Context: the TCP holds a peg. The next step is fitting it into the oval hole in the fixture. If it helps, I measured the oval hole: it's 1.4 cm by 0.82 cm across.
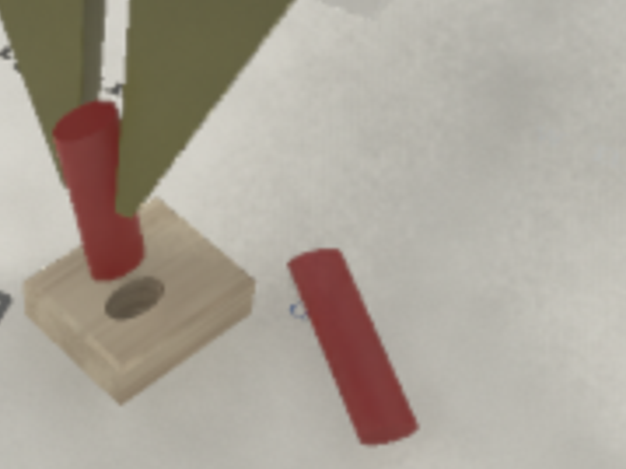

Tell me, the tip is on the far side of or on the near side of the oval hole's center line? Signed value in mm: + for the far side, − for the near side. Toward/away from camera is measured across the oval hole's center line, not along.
5
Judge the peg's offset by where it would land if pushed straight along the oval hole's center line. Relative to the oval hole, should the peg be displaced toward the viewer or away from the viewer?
Toward the viewer
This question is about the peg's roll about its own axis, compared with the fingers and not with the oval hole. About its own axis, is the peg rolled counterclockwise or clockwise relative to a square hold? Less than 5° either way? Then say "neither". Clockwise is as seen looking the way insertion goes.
clockwise
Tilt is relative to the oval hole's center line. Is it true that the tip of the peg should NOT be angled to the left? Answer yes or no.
no
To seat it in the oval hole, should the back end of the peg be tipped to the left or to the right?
right
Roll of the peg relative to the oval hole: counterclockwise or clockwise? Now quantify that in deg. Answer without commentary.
10° clockwise
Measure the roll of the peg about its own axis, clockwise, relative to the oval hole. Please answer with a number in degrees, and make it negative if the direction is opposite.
10
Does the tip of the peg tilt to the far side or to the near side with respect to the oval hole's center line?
far side
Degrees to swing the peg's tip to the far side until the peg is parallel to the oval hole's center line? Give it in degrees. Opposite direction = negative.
-8
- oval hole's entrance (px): [134, 298]
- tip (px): [118, 263]
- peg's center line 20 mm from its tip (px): [104, 205]
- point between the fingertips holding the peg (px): [104, 196]
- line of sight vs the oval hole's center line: 39°
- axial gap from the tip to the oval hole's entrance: 4 mm
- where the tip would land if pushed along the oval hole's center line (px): [117, 276]
